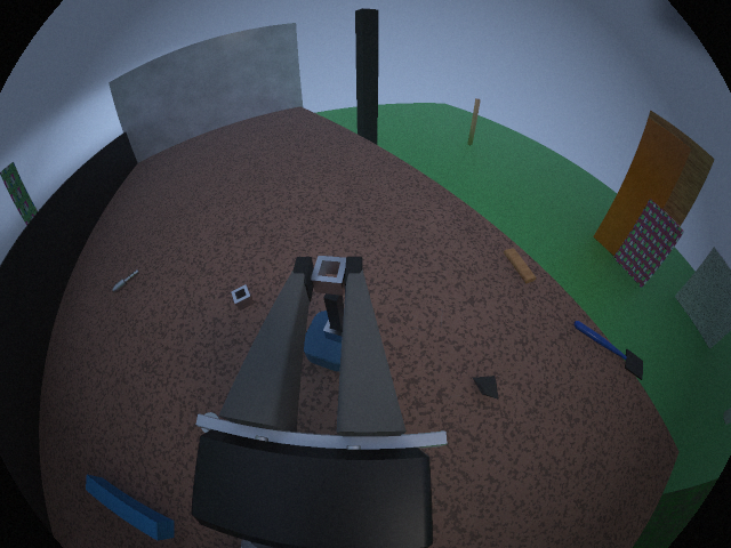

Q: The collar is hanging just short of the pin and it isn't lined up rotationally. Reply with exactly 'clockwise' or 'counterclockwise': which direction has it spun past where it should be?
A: counterclockwise
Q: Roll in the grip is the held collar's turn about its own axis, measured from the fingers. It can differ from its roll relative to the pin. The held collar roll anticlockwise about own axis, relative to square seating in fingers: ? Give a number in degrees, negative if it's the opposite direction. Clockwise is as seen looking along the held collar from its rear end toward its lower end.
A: -8.3
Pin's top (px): (332, 294)
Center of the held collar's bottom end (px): (332, 281)
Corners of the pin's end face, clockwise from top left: (329, 287), (341, 290), (336, 301), (323, 297)
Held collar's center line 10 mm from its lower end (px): (330, 272)
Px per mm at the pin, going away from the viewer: 1.2
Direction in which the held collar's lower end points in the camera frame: [0.04, 0.60, 0.80]
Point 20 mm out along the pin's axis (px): (329, 274)
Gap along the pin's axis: 13.4 mm
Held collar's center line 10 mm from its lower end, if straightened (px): (330, 270)
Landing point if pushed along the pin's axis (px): (334, 294)
